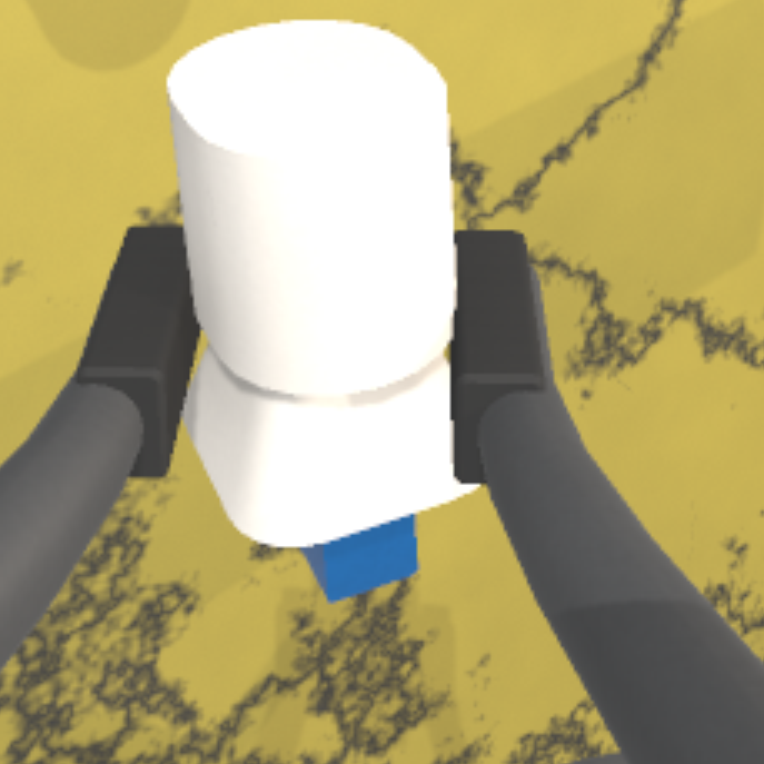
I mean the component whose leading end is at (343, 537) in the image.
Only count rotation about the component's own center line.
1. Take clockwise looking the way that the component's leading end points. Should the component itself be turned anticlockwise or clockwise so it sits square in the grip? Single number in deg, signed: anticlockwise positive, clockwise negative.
-23
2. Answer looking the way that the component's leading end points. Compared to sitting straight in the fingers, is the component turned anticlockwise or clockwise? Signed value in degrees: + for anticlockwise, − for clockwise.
23
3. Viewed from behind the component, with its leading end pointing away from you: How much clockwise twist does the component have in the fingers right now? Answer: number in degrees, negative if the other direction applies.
-23
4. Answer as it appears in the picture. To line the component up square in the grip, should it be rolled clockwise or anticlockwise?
clockwise
